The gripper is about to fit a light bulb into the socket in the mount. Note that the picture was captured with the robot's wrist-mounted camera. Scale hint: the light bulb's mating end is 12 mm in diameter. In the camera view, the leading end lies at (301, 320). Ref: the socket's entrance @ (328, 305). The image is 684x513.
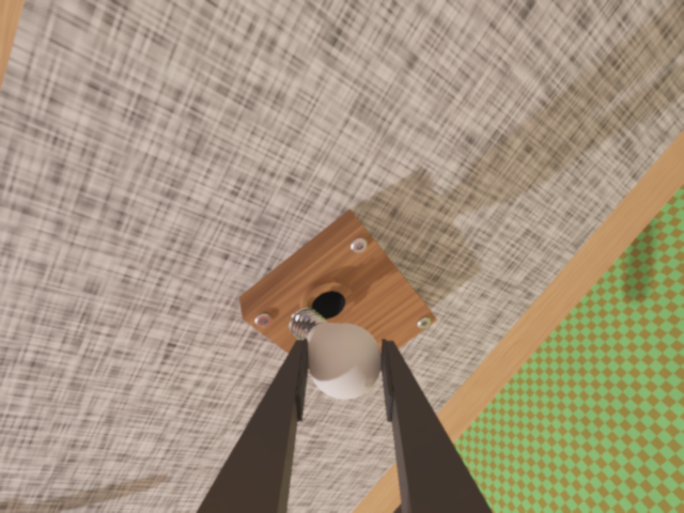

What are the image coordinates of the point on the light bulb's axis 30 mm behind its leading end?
(351, 366)
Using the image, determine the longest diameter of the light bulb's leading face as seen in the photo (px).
31 px
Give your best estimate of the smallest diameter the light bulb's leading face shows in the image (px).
21 px
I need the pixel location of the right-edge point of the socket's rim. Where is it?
(345, 298)
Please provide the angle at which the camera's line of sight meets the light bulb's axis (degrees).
47°
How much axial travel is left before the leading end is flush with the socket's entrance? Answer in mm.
2 mm
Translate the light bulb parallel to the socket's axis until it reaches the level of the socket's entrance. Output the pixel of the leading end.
(300, 316)
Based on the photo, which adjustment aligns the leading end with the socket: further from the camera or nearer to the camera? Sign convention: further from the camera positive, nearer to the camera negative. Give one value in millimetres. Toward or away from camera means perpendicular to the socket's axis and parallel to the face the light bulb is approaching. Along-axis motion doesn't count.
0
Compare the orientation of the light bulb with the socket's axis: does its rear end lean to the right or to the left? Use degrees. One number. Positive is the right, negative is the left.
20
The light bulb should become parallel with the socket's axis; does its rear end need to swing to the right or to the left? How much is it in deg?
left, 20°
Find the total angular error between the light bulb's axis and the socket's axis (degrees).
21°
